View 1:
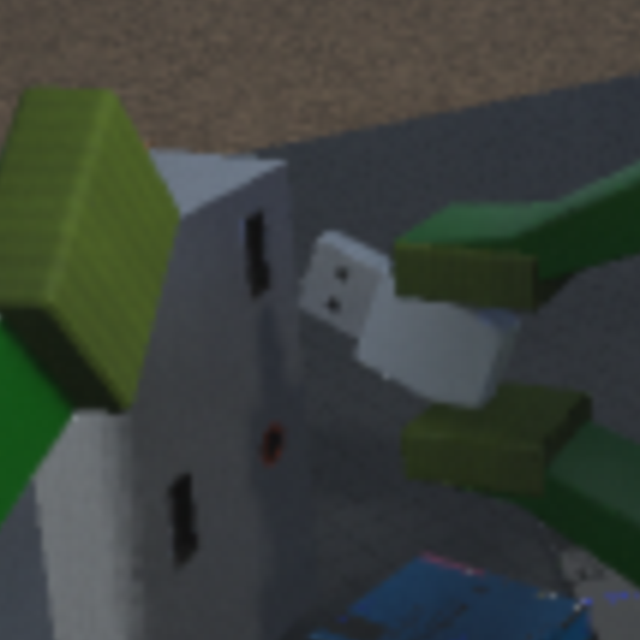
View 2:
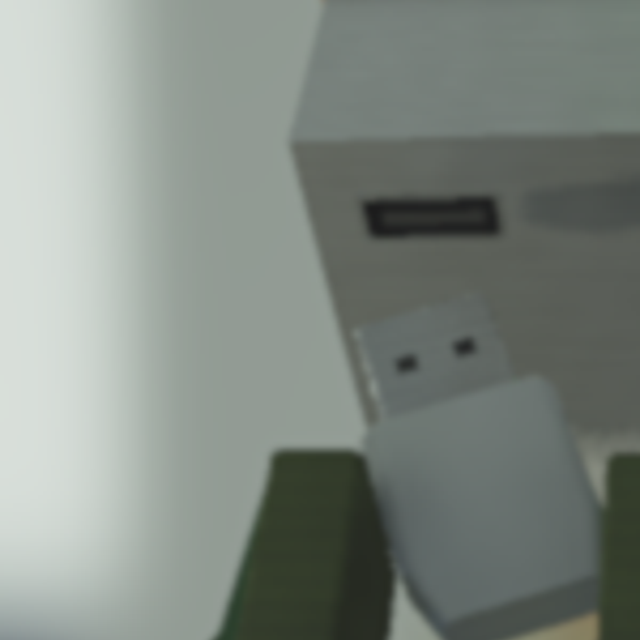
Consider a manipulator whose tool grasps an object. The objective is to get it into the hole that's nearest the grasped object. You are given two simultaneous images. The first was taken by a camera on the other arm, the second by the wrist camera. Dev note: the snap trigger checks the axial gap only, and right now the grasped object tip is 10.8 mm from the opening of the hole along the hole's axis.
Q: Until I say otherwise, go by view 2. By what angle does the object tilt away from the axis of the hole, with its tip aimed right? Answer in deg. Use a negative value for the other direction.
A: -21

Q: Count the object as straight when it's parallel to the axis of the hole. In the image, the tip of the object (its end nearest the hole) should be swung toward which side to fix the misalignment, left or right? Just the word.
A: right

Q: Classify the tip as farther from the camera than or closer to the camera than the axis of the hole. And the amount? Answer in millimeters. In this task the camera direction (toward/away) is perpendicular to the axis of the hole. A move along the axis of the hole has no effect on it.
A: farther, 2.5 mm

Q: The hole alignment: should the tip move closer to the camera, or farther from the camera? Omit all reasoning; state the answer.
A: closer

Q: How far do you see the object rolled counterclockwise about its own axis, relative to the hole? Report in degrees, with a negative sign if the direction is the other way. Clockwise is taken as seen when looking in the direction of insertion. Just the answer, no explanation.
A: -1

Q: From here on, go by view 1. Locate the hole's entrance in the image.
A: (257, 255)

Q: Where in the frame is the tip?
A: (313, 267)

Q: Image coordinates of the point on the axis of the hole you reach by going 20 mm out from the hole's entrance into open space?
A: (379, 267)

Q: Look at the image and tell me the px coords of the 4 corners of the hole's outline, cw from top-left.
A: (244, 220), (263, 209), (269, 288), (250, 300)

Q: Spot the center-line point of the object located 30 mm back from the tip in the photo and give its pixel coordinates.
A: (489, 360)

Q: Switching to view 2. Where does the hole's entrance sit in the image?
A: (431, 217)

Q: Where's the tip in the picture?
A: (421, 323)

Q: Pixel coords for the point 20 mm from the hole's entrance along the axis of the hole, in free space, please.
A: (406, 384)

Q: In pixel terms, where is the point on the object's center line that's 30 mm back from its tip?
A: (520, 599)

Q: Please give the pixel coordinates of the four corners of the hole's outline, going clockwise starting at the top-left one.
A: (360, 199), (496, 196), (501, 235), (369, 238)

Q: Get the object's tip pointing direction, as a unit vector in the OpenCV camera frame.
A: [-0.35, -0.80, 0.48]

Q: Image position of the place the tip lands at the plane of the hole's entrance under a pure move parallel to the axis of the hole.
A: (434, 236)

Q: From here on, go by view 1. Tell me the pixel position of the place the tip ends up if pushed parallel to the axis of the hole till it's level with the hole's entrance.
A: (247, 260)
